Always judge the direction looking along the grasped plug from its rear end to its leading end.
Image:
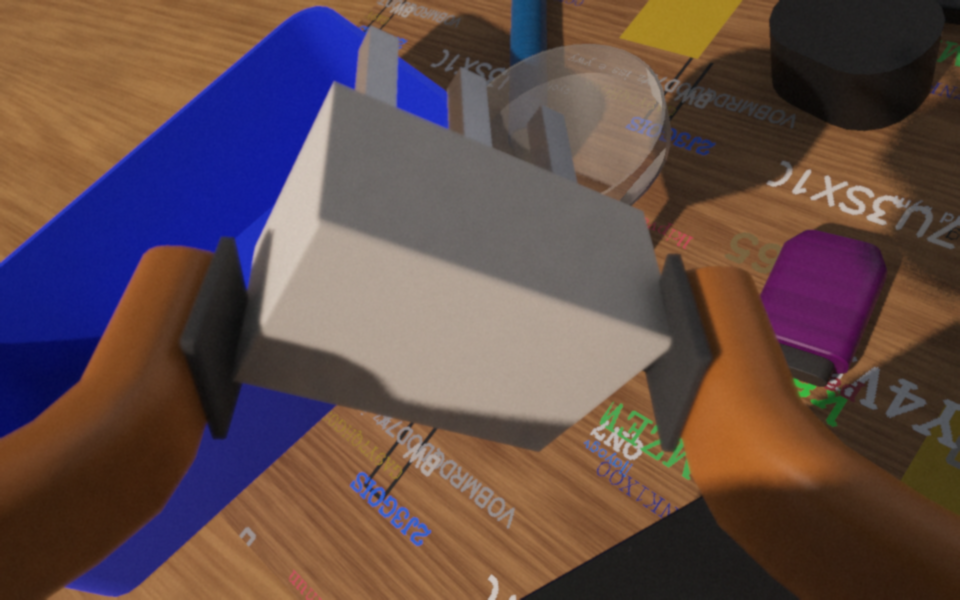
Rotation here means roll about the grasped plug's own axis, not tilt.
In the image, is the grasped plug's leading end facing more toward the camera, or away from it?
away

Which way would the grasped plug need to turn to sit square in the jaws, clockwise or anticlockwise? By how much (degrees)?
anticlockwise, 27°
